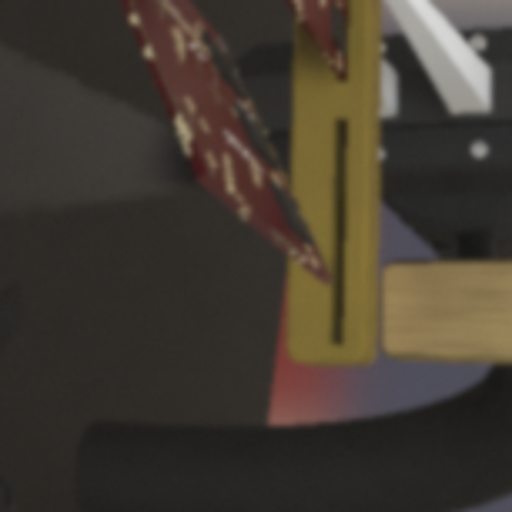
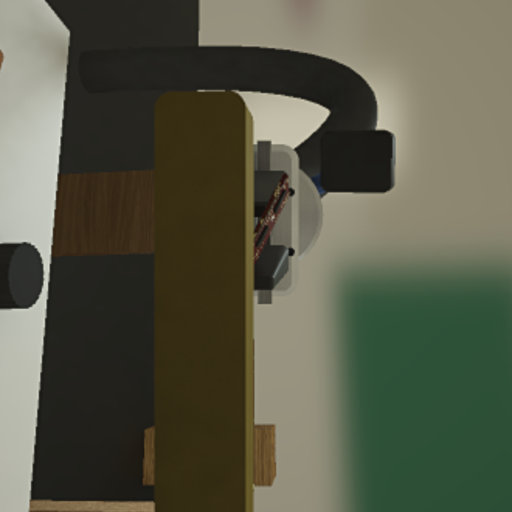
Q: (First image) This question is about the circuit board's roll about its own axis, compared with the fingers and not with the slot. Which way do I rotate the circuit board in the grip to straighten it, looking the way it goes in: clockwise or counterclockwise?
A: clockwise

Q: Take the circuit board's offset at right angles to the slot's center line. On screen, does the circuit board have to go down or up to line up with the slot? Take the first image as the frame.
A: Down

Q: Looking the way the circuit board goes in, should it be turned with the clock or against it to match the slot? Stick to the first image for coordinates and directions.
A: With it

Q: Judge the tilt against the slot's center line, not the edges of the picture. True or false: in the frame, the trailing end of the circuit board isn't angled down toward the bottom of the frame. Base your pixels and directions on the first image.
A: True
